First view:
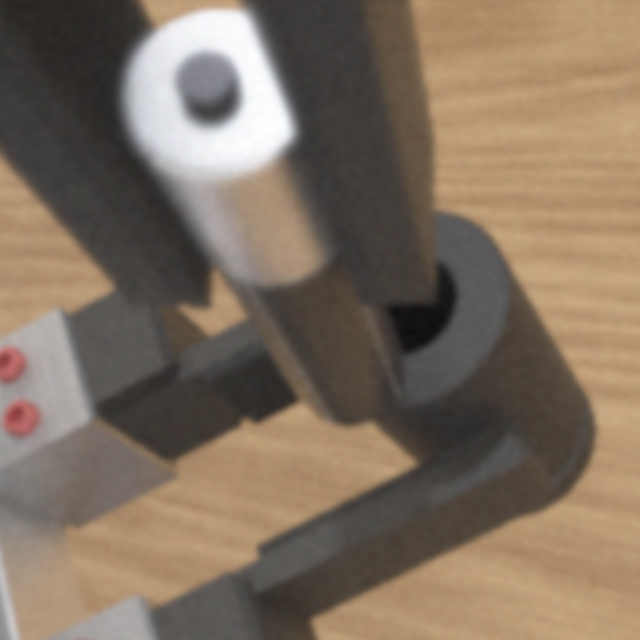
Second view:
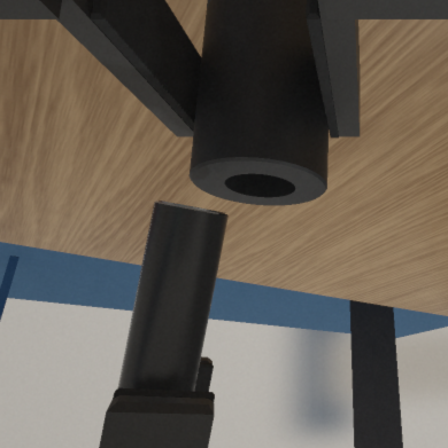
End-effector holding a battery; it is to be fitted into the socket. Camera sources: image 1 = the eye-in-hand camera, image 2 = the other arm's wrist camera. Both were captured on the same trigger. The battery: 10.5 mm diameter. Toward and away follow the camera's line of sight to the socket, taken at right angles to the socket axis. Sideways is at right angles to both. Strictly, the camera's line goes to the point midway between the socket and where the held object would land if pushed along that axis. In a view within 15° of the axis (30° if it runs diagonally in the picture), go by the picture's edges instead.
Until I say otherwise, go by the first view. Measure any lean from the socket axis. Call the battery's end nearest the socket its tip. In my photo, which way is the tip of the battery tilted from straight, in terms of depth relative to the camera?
Away from the camera
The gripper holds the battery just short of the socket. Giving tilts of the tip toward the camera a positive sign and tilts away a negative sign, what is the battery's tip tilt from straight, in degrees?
-14°
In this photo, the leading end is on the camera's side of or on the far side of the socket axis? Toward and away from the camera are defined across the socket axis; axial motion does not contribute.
camera's side
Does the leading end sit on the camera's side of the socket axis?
yes
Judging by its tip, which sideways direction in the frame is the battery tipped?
Left
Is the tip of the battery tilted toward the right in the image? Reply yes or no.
no
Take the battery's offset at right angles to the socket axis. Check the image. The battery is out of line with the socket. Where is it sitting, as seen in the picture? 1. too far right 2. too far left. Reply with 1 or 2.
2
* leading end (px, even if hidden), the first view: (351, 375)
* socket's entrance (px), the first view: (404, 304)
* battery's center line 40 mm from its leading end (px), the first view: (232, 131)
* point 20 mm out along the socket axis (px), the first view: (311, 189)
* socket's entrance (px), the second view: (260, 186)
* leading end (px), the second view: (192, 206)
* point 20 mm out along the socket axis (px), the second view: (253, 306)
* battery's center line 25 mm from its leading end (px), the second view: (161, 369)
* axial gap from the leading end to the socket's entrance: 6 mm
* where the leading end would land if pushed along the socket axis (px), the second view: (196, 172)
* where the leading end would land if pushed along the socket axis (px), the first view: (376, 399)
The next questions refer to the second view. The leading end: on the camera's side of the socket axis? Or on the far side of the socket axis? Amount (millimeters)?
camera's side, 3 mm
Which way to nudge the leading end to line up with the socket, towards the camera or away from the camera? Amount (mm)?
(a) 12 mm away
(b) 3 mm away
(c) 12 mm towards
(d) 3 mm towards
b
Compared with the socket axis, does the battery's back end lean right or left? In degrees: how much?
left, 6°
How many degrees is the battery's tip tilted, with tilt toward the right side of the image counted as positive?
6°
